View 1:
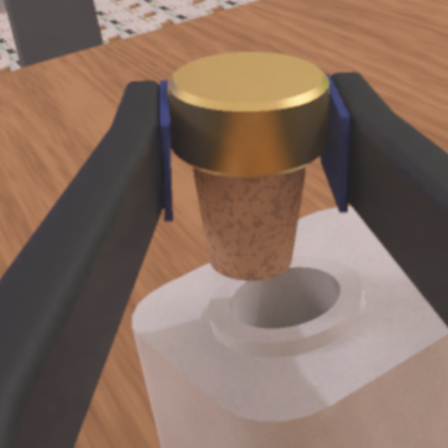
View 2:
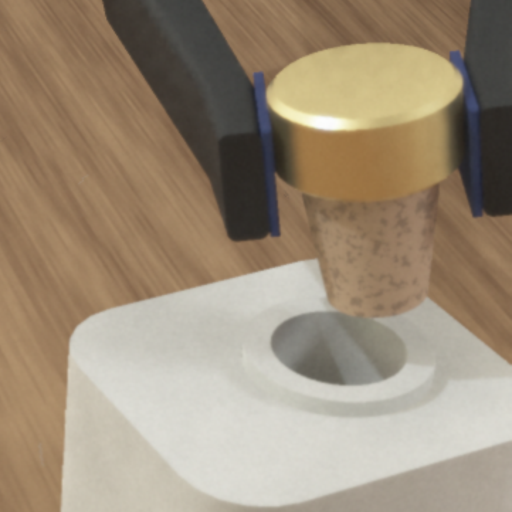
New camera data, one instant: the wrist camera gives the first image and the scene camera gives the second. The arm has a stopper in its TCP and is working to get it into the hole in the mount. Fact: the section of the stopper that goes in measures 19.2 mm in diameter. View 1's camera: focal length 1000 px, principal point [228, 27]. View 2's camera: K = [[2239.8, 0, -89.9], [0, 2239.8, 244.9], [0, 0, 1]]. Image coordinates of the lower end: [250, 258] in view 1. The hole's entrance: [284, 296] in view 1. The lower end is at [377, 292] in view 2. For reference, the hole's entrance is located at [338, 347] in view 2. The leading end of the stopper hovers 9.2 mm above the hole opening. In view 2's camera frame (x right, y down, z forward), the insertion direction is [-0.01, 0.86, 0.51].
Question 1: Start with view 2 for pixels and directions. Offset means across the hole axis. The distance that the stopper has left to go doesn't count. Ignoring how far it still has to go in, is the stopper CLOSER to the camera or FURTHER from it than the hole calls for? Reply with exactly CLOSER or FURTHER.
FURTHER
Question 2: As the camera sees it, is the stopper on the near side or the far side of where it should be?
the far side
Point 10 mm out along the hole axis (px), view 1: [275, 246]
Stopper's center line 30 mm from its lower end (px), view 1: [248, 100]
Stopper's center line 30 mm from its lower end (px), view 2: [364, 108]
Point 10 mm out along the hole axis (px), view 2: [345, 290]
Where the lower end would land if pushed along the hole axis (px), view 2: [370, 344]
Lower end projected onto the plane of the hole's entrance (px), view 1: [259, 304]
